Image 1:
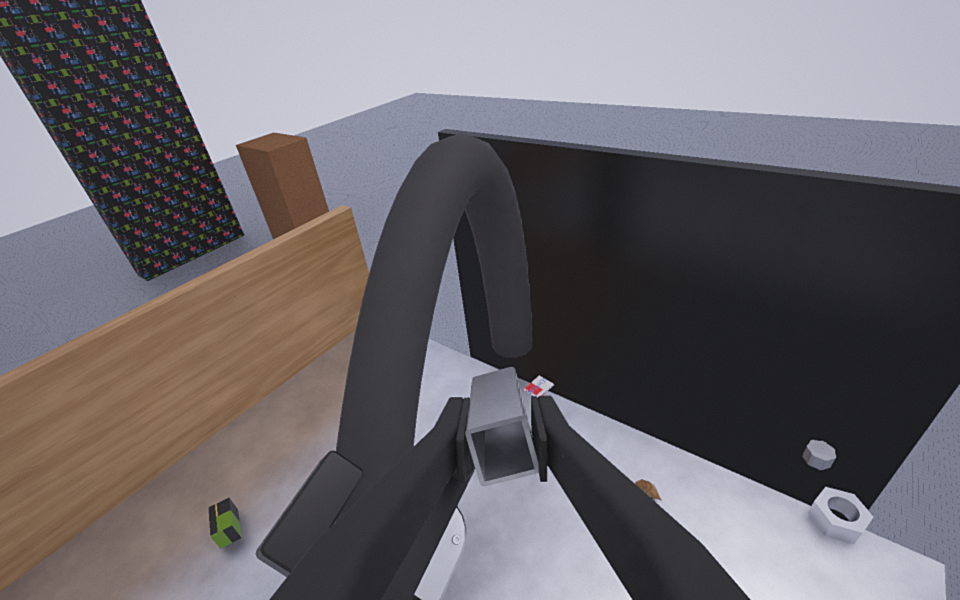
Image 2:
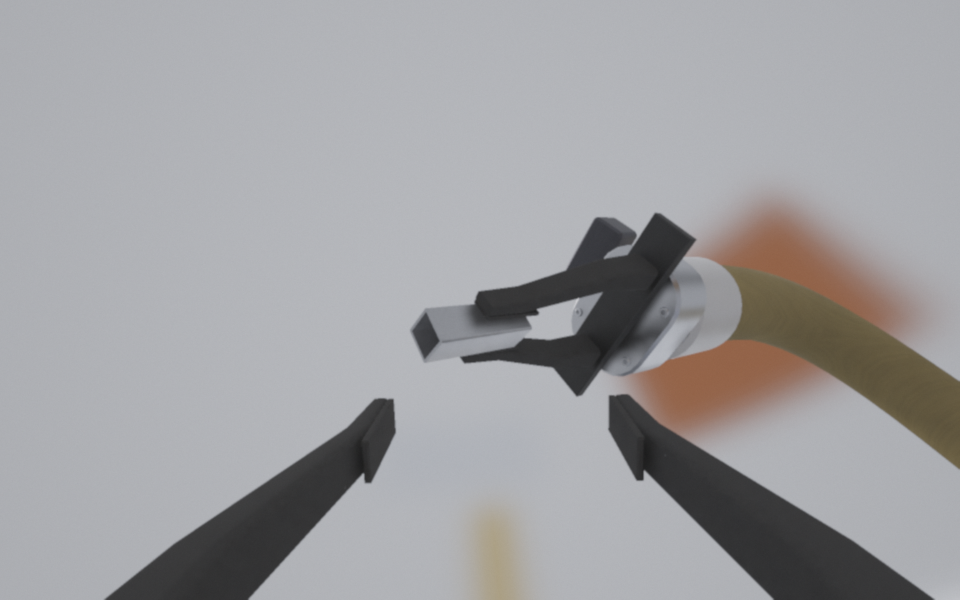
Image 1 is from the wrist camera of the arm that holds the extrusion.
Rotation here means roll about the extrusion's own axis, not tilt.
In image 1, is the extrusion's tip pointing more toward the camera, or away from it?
away

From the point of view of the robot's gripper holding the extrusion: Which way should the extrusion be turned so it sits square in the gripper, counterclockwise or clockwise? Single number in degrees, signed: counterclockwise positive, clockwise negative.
-14
